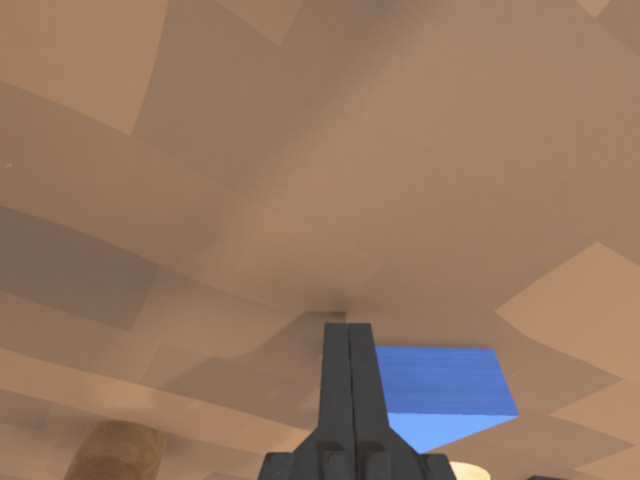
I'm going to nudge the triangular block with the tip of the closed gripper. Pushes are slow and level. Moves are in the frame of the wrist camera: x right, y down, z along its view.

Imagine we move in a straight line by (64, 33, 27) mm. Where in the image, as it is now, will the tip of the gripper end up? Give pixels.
(489, 395)

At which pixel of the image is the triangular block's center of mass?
(411, 398)

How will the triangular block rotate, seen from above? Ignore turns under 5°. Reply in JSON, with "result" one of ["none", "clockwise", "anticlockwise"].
{"result": "clockwise"}

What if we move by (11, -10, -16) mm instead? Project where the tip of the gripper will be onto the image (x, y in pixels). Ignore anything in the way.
(385, 317)

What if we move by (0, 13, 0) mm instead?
(346, 372)
